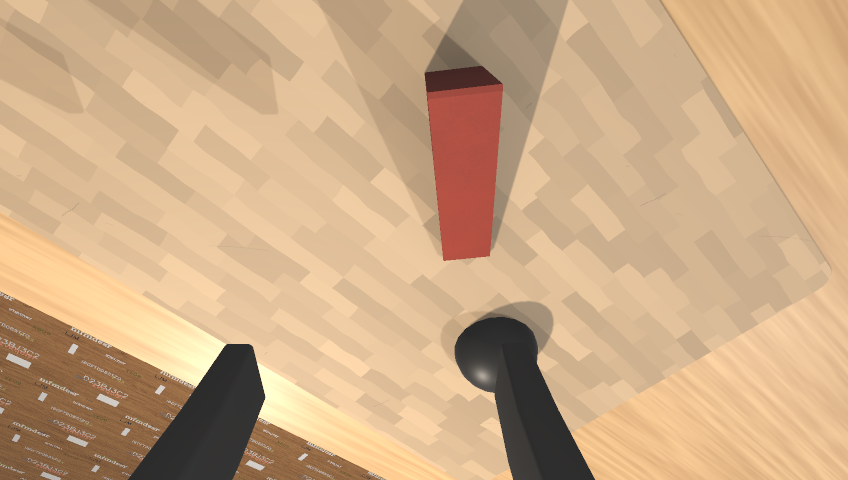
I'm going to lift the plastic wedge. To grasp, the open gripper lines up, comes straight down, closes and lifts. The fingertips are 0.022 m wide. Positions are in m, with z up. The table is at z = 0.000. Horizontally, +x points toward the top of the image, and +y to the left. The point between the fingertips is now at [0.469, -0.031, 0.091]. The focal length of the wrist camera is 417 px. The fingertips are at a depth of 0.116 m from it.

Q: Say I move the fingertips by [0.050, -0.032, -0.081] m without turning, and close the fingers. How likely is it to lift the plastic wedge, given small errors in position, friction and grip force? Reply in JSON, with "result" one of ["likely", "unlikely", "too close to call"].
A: {"result": "likely"}

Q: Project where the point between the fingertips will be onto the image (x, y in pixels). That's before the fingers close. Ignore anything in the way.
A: [470, 120]

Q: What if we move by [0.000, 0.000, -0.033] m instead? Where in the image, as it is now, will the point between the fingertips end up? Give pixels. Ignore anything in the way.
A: [386, 300]

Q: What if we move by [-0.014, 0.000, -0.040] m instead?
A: [389, 317]

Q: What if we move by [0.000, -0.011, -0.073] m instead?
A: [416, 243]

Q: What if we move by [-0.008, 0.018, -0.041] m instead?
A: [340, 304]

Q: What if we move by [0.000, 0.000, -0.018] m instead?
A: [383, 329]

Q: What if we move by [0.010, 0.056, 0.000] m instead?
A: [165, 347]

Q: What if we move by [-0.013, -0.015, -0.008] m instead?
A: [430, 382]

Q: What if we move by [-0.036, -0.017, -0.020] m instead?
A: [434, 401]
